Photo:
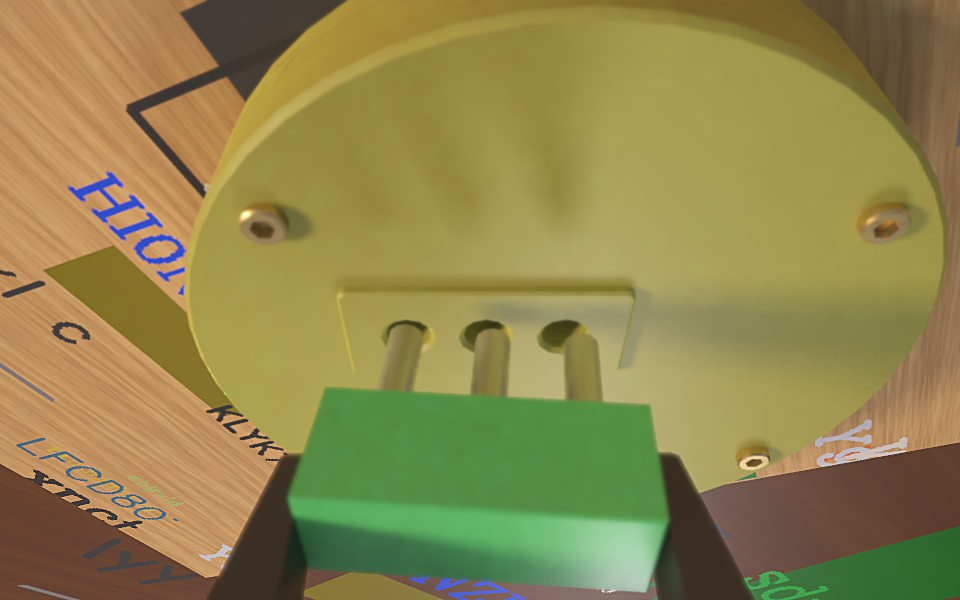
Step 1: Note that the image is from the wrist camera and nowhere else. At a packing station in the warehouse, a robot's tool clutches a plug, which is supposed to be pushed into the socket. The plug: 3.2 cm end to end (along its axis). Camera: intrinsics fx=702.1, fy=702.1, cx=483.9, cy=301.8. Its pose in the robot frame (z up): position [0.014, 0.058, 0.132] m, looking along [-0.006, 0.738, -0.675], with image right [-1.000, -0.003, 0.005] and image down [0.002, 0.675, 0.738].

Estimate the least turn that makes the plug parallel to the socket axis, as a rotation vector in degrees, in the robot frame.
[-9, -4, 0]
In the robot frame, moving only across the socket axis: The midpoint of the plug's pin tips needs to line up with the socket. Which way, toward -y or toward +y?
+y
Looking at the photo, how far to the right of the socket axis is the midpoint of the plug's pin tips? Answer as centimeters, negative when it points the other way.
+0.10
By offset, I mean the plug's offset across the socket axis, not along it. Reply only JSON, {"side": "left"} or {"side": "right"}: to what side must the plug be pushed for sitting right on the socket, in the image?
{"side": "left"}
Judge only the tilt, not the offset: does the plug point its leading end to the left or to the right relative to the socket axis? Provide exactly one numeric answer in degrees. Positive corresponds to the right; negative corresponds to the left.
+4
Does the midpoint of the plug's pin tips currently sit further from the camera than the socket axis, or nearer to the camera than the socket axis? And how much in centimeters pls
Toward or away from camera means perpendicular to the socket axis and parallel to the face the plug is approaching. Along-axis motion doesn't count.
Nearer, 0.87 cm
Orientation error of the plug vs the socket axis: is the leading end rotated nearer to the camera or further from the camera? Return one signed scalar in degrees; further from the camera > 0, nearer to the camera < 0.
+9
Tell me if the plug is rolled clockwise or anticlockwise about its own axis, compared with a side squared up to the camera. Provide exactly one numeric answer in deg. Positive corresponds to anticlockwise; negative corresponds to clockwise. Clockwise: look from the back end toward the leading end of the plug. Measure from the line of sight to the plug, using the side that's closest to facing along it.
+3
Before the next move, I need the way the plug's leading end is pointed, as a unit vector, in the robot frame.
[-0.07, 0.15, -0.99]
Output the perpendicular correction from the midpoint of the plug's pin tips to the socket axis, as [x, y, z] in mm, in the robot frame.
[0.9, 8.7, 0.0]
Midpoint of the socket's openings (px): (486, 337)
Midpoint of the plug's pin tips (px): (493, 341)
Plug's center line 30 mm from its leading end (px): (477, 534)
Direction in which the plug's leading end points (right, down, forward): [0.07, -0.63, 0.78]
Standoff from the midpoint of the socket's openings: 0.79 cm
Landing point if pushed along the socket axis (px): (492, 299)
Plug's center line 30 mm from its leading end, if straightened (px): (497, 556)
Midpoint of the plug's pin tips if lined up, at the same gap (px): (486, 379)
